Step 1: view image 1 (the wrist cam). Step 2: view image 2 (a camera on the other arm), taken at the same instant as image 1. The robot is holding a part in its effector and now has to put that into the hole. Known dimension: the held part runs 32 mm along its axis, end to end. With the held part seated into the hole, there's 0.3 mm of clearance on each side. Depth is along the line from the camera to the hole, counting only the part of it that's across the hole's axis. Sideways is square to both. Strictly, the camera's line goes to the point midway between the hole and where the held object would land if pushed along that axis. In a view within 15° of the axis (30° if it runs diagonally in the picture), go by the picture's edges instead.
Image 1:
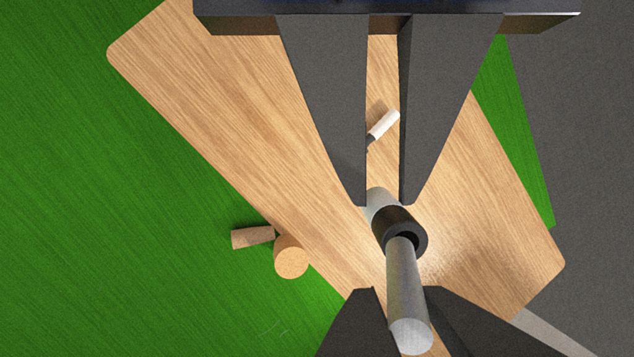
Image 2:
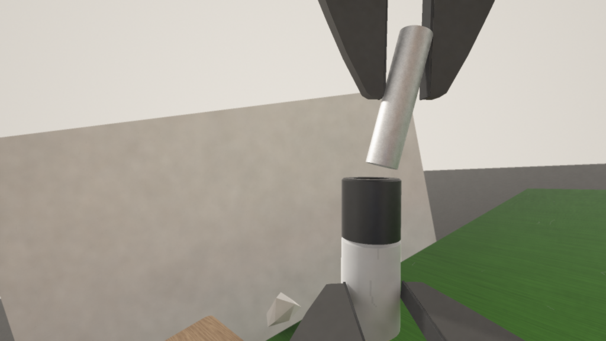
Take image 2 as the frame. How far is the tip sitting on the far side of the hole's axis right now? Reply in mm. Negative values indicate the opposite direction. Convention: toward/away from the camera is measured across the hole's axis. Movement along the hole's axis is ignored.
0.8

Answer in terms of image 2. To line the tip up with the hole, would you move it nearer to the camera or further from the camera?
Nearer

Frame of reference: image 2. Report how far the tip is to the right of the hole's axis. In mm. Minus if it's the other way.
2.5

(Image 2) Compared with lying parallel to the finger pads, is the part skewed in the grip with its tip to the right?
No

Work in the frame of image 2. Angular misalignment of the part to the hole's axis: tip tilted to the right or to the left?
Left

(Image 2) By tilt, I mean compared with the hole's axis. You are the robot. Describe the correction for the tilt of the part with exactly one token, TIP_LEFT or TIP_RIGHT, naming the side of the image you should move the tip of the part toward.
TIP_RIGHT

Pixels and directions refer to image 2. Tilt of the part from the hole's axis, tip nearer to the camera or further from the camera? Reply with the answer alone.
Nearer

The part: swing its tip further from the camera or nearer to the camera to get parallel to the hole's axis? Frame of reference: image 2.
Further
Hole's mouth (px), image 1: (405, 243)
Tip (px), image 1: (399, 249)
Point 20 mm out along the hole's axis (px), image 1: (434, 286)
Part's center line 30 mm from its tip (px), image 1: (408, 327)
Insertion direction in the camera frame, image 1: [-0.03, -0.25, 0.97]
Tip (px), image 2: (381, 165)
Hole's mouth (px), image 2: (370, 178)
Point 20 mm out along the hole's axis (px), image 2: (371, 94)
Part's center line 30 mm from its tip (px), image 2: (413, 43)
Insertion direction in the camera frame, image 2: [0.00, 1.00, 0.03]
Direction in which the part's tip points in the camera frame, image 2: [-0.25, 0.97, 0.03]
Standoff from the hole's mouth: 3.0 mm
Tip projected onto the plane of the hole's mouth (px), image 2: (381, 178)
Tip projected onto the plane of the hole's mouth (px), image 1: (396, 244)
